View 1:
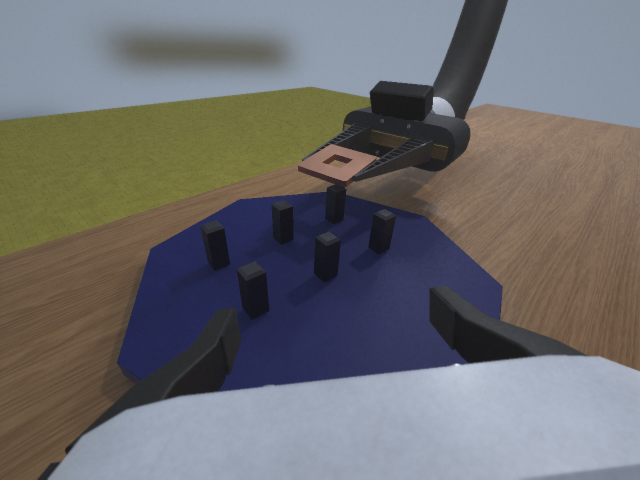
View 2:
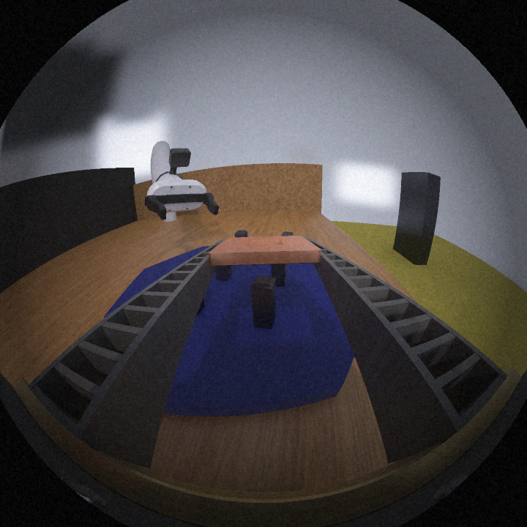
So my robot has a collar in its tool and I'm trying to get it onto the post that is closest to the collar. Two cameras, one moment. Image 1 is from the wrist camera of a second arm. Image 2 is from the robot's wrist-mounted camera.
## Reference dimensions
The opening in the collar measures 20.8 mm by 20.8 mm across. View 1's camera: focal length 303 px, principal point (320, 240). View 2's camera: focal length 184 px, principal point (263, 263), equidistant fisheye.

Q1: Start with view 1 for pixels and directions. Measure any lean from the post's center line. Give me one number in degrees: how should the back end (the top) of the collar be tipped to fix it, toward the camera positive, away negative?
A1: -7°
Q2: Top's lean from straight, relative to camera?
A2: 7° toward the camera.
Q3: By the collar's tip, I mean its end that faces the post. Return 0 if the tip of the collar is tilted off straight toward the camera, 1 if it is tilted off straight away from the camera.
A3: 1
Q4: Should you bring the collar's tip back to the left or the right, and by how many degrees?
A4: The left, 4°
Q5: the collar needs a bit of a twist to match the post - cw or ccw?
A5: cw
